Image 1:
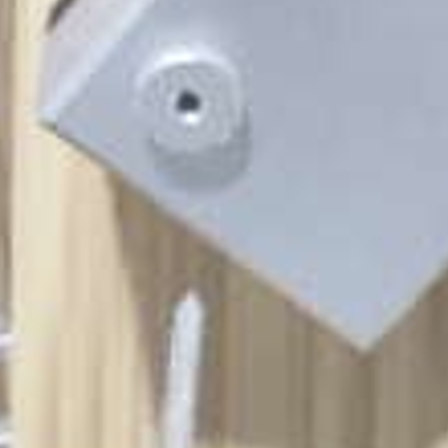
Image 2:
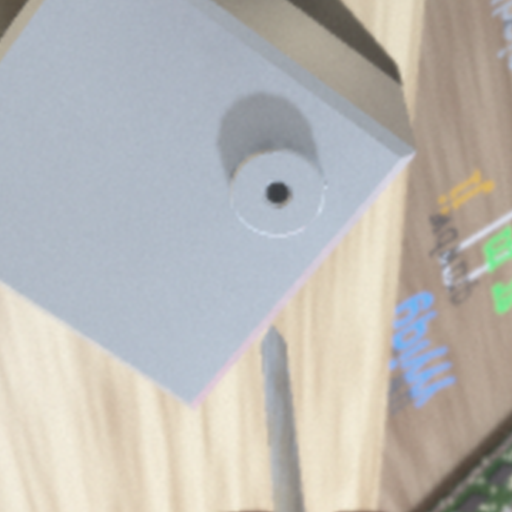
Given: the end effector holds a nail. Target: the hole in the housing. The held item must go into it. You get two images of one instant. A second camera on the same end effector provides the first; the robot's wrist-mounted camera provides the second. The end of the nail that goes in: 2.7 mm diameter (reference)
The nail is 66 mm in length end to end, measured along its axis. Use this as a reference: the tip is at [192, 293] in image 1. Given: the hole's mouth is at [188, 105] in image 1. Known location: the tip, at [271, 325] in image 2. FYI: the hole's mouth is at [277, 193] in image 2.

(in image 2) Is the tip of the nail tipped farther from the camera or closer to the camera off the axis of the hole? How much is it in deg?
0°

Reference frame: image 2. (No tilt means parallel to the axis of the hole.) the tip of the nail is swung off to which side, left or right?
left

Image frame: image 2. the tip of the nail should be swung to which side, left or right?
right

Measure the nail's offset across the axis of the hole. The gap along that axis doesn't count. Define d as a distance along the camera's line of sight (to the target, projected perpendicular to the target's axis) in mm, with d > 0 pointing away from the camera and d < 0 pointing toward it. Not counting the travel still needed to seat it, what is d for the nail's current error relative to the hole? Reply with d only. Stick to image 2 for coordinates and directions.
-2.7

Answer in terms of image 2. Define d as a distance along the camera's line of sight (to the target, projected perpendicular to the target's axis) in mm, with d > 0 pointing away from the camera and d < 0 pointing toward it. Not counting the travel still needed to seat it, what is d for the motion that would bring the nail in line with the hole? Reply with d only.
2.7
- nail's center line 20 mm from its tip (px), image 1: [180, 402]
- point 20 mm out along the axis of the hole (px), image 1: [189, 179]
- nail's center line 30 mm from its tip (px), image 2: [288, 501]
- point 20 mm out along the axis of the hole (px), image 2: [275, 260]
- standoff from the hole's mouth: 4.06 cm
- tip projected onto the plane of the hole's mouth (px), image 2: [276, 175]
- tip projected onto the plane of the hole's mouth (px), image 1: [189, 126]

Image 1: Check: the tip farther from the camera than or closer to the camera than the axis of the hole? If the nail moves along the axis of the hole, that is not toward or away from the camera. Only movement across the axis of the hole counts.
farther

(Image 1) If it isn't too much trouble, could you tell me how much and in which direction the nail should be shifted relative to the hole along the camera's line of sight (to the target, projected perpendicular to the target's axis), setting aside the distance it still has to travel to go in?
2.7 mm toward the camera

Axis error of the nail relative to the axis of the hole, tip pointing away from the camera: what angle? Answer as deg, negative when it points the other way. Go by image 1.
0
